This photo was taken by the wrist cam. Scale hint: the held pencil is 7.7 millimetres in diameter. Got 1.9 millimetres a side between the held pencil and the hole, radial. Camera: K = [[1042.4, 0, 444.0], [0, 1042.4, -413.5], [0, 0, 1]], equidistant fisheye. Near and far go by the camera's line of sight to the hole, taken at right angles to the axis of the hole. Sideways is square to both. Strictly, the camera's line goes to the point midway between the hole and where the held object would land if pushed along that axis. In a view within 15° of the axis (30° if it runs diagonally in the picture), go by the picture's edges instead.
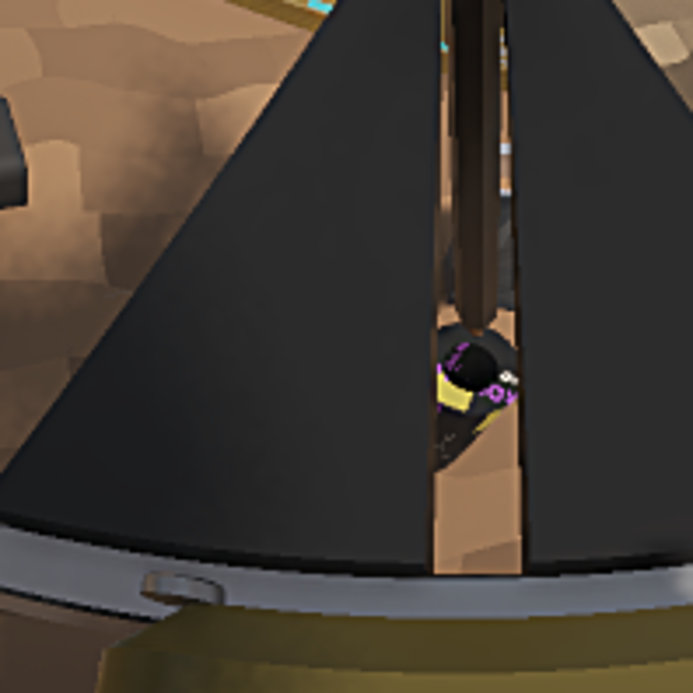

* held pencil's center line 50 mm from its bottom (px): [475, 202]
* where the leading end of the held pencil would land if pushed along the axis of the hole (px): [458, 360]

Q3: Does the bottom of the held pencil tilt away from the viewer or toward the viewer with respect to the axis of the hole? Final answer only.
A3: away

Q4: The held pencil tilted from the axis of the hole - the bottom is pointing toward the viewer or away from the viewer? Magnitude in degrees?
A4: away, 9 degrees
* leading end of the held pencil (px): [476, 336]

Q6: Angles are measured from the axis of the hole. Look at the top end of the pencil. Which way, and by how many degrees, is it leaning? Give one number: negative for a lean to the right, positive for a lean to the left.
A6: +14°

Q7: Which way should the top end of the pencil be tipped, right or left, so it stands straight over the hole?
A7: It should be tipped right.
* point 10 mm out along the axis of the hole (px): [486, 348]
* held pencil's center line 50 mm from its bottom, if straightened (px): [570, 206]
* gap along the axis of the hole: 12.2 mm
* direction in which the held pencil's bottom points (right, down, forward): [0.03, 0.92, 0.39]
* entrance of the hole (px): [470, 367]
